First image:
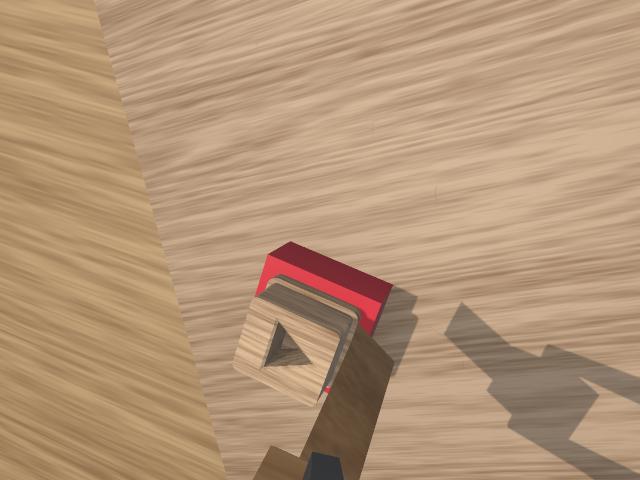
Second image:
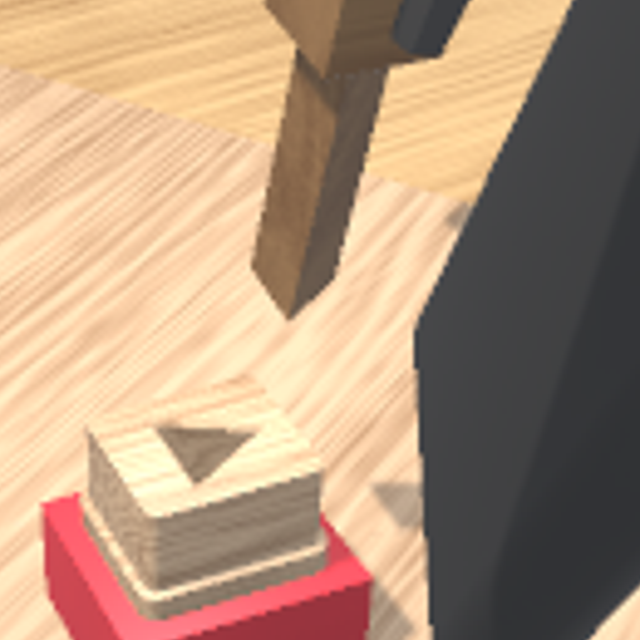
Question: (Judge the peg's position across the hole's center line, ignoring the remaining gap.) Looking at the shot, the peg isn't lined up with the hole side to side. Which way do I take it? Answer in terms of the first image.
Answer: Left
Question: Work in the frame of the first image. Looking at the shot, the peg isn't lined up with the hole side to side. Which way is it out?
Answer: Right
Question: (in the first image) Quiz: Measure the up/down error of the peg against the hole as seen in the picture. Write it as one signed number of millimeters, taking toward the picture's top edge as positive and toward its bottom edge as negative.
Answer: +11 mm
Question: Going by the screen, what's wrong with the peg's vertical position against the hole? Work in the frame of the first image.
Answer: It's high
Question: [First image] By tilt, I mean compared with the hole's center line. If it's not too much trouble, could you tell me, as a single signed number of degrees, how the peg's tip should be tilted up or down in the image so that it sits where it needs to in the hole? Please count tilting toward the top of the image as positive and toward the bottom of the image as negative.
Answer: -11°
